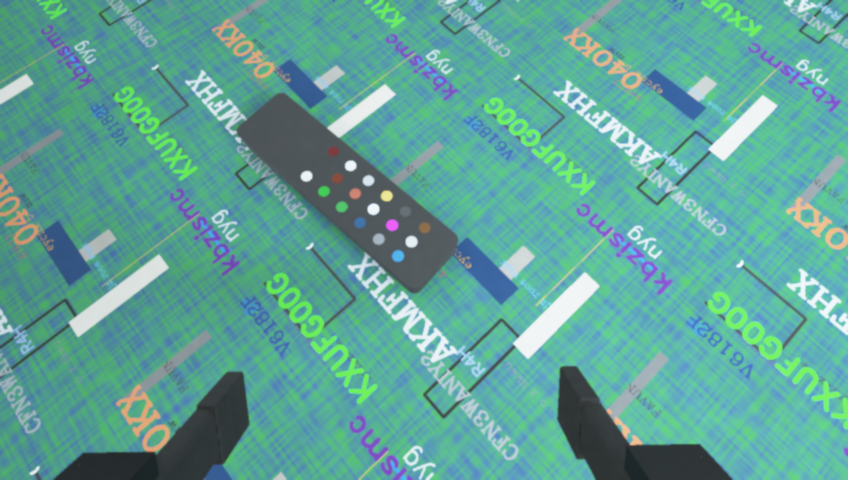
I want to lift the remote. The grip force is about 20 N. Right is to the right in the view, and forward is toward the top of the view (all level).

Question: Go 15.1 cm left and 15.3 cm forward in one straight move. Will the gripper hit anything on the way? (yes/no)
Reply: no
